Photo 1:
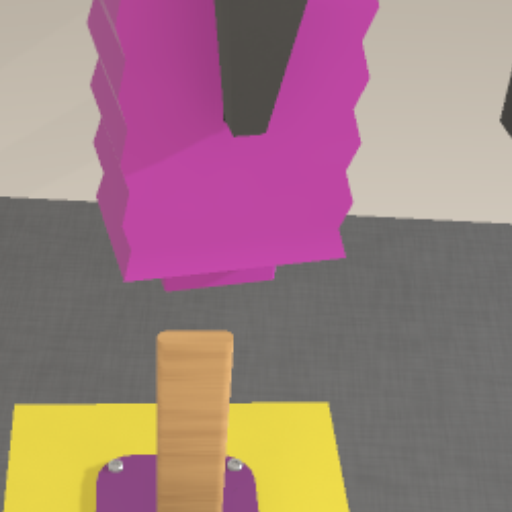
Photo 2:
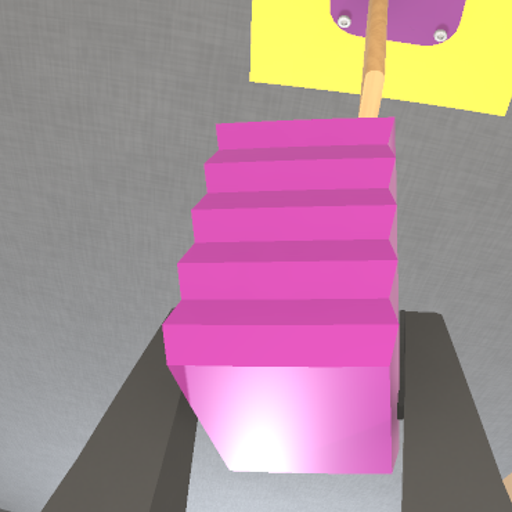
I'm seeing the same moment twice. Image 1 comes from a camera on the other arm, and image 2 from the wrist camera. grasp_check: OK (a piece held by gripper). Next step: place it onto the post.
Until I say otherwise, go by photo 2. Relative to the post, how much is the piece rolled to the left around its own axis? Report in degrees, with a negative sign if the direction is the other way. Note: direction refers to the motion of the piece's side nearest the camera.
10.1
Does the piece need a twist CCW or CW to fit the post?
It needs a 10.1° twist CW.
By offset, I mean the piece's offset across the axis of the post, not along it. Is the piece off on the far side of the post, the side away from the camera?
Yes
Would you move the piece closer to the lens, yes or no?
Yes
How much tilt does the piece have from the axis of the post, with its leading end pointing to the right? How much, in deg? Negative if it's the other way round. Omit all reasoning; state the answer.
-1.6
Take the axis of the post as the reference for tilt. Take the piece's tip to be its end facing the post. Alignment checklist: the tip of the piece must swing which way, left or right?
right
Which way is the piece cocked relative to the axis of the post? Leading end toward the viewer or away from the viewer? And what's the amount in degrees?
Away, 0.6 degrees
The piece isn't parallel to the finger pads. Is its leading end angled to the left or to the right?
Left
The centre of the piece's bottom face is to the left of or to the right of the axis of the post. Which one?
Left
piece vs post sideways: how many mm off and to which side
10.5 mm, left
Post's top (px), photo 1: (195, 337)
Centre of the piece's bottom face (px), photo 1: (214, 273)
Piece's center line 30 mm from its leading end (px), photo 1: (219, 133)
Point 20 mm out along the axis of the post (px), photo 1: (198, 261)
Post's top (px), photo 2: (371, 100)
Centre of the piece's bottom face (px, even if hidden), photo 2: (318, 167)
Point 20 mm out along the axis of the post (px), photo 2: (367, 153)
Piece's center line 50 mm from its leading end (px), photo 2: (300, 363)
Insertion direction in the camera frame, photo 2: [0.05, -0.78, 0.63]
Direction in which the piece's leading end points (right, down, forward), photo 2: [0.02, -0.77, 0.63]
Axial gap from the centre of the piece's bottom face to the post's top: 23.7 mm
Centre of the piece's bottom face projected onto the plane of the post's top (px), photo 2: (327, 103)
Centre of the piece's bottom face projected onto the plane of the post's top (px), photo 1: (210, 364)
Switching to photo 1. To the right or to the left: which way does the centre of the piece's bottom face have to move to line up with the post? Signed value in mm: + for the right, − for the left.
-3.7
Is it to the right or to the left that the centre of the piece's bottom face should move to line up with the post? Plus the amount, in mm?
Left, 3.7 mm
